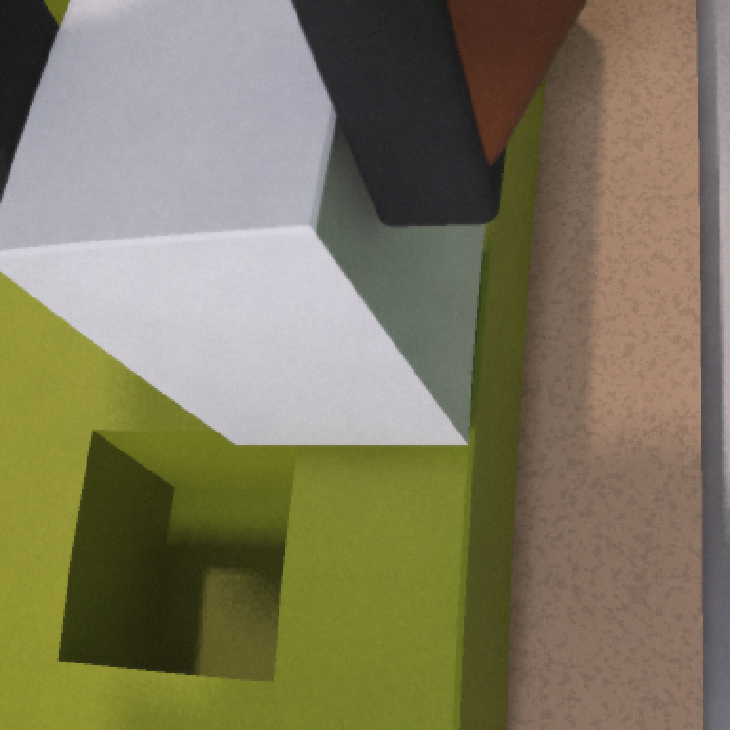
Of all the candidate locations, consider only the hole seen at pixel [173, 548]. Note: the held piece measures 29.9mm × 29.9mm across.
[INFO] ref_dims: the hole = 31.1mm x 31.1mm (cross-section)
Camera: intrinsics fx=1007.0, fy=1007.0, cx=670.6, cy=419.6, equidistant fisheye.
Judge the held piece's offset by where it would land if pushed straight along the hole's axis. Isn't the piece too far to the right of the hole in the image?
Yes
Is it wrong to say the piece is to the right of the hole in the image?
No
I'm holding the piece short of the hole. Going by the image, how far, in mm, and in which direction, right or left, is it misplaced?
23 mm, right
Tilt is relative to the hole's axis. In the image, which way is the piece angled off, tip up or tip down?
Tip up
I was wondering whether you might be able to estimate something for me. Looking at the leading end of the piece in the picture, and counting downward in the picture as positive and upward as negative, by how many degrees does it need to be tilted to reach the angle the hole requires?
+3°
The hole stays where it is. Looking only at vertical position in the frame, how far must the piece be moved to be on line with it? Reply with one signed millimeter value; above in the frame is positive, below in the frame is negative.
-28 mm
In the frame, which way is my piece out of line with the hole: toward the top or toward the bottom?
top
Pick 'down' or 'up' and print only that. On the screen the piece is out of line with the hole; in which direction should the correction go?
down
